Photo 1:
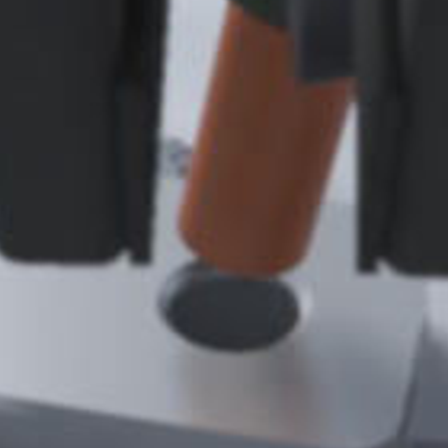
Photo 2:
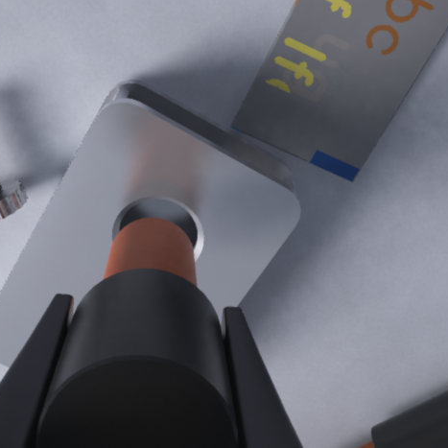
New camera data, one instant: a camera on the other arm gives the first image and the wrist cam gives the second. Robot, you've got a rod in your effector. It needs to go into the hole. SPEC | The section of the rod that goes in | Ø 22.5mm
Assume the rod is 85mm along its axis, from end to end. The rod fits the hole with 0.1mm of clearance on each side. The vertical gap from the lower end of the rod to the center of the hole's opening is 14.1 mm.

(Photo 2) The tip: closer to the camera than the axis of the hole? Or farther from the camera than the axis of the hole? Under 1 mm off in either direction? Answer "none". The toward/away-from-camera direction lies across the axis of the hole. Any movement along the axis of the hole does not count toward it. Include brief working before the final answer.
Photo 2: tip at [152, 258], hole at [157, 237]
Photo 1: tip at [242, 232], hole at [234, 301]
Let g be the gap along the axis, d the offset away from photo 2's camera, and s the offset to the right in photo 2
s ≈ -0.6 mm
In photo 2 it looks 5.6 mm out along the axis: 0.48 g + 0.88 d = 5.6
In photo 1 it looks 11.3 mm out along the axis: 0.76 g - 0.11 d - 0.64 s = 11.3
Solving: g = 14.2 mm, d = -1.4 mm
Answer: Closer
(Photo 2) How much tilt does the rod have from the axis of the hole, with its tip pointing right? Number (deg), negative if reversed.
-2
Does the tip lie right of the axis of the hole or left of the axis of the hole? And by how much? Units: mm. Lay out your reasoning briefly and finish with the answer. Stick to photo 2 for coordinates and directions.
Tip at [152, 258], hole at [157, 237]
Gap along the axis ≈ 14.1 mm
Pushed straight in, it lands at [156, 233]
Its miss has a component of 2.3 px left
Scale that way ≈ 3.51 px/mm
Offset = 2.3 / 3.51 = 0.7 mm
Answer: Left, 0.7 mm
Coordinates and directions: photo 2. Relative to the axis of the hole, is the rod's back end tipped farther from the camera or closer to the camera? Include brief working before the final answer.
Tip at [152, 258]
50 mm back along its center line: [145, 343]
If it were straight, that would be at [131, 382]
The difference has a component of 37.4 px closer to the camera
At about 4.04 px/mm, that's 37.4 / 4.04 = 9.3 mm
Its back end leans asin(9.3 / 50) = 11° that way, so its tip points farther from the camera
Answer: Closer
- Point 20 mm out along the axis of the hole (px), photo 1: [236, 207]
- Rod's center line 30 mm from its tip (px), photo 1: [282, 83]
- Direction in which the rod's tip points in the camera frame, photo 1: [-0.18, 0.82, 0.55]
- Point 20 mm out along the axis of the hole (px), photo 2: [151, 274]
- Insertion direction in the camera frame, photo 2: [0.06, -0.41, 0.91]
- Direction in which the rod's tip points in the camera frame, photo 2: [0.00, -0.24, 0.97]
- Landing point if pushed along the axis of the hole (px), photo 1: [241, 298]
